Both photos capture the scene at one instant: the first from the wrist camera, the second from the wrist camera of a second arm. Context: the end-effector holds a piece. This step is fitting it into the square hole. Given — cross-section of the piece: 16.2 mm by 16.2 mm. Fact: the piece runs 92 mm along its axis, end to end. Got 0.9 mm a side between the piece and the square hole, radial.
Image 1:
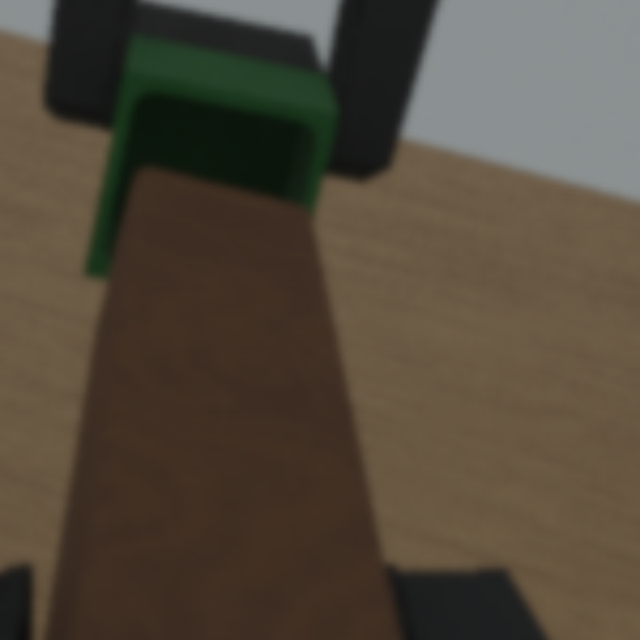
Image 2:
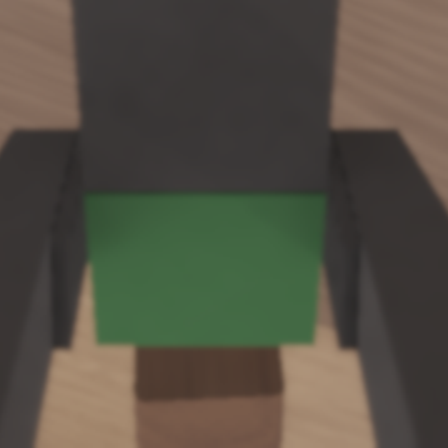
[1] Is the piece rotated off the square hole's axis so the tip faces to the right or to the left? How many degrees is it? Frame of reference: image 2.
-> 0.1 deg left
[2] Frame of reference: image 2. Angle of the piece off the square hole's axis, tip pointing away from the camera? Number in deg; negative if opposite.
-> 0.0
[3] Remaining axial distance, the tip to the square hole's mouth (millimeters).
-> 16 mm
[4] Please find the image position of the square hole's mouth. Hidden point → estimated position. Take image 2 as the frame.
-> (205, 256)
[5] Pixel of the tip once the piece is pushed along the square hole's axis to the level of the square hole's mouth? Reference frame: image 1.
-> (204, 225)
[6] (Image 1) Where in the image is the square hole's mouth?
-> (209, 195)
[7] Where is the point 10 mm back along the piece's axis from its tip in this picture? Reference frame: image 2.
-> (206, 389)
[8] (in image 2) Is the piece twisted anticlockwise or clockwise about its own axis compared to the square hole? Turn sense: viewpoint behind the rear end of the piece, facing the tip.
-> clockwise
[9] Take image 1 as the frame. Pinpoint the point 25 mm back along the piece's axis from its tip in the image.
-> (204, 367)
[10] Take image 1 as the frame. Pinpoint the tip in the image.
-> (203, 273)
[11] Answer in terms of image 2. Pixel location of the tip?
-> (206, 332)
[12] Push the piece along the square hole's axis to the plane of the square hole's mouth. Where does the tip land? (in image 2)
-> (206, 232)
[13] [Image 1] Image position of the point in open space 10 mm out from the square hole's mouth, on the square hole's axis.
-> (209, 222)
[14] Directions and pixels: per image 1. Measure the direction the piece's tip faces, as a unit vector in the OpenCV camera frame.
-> [-0.04, -0.20, 0.98]
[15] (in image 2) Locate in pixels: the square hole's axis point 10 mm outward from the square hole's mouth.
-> (205, 321)
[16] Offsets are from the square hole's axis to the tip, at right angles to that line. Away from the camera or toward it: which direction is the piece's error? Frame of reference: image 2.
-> Away from the camera.
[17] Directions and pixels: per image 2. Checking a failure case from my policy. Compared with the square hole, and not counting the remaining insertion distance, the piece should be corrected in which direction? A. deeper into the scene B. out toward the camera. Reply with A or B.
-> B
